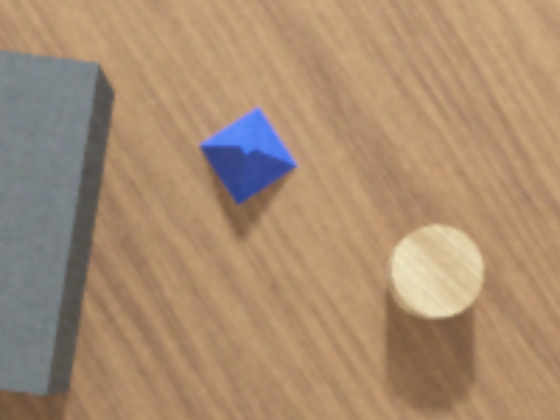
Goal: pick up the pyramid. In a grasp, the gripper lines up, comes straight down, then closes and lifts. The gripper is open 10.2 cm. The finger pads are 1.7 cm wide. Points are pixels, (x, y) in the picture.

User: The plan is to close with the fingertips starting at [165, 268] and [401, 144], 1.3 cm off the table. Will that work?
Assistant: No
